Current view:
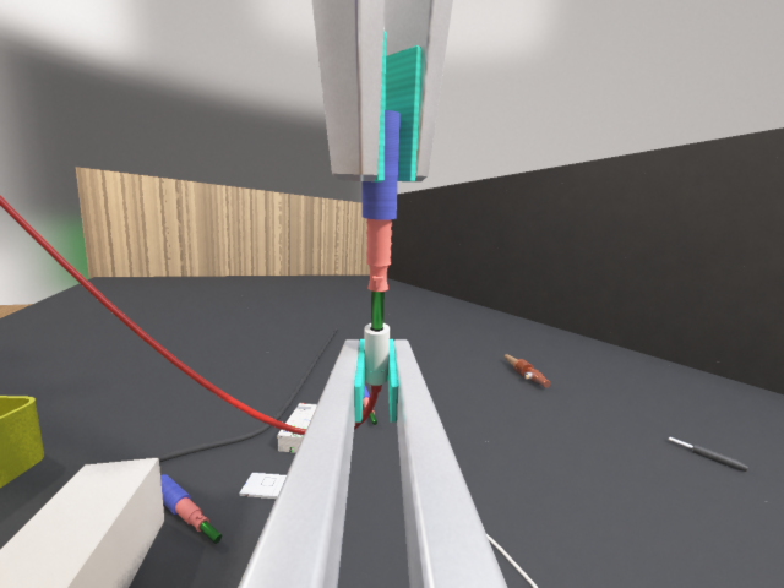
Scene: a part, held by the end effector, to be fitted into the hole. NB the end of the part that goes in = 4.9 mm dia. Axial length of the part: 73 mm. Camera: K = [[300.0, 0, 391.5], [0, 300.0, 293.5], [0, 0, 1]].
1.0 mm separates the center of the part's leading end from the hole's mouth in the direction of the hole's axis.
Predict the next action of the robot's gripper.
It's lined up and straight, so push it straight in.
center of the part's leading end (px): (377, 326)
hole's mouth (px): (377, 328)
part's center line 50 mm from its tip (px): (379, 192)
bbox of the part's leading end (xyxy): [371, 323, 383, 329]
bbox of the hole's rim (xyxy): [370, 325, 384, 331]
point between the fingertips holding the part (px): (382, 181)
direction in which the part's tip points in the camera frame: [-0.03, 0.93, 0.37]
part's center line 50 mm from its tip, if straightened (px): (379, 192)
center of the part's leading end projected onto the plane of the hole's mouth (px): (377, 328)
